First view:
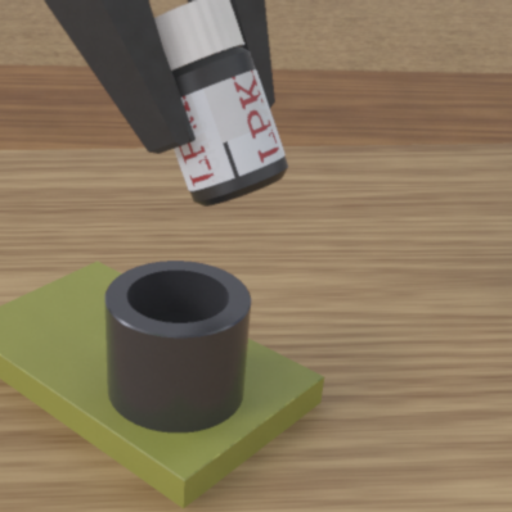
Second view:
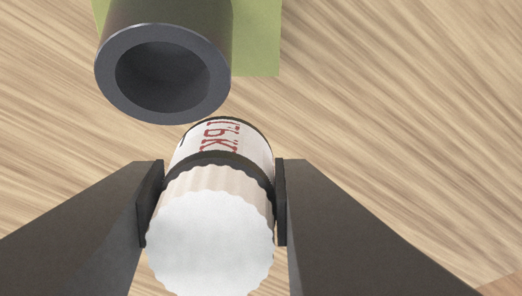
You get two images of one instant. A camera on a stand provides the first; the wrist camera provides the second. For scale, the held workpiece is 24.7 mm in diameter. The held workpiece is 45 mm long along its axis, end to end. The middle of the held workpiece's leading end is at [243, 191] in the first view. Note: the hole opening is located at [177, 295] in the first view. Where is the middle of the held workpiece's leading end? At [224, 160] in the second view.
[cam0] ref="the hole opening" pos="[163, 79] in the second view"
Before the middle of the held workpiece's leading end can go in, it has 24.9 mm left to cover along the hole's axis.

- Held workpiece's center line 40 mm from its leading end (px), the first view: [187, 33]
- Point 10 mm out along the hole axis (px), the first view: [178, 260]
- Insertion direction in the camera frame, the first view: [0.00, 0.84, 0.53]
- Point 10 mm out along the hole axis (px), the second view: [159, 105]
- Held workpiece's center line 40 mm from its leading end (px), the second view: [212, 236]
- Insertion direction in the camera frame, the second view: [-0.01, -0.75, 0.66]
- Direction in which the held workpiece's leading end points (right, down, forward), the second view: [0.00, -0.33, 0.94]
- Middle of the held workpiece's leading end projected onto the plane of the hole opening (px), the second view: [227, 92]
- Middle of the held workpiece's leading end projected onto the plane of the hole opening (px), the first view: [236, 278]
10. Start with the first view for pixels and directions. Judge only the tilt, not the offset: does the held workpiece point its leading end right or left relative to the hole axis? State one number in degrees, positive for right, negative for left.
+22.6
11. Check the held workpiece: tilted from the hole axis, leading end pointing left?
No
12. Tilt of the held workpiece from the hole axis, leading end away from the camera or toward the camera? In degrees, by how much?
Toward, 18.7°
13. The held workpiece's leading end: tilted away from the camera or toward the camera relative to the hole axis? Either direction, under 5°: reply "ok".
Toward
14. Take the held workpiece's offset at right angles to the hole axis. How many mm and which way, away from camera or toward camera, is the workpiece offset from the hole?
10.0 mm away from the camera.
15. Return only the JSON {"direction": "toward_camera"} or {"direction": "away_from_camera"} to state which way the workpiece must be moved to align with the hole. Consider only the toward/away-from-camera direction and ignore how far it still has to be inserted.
{"direction": "toward_camera"}
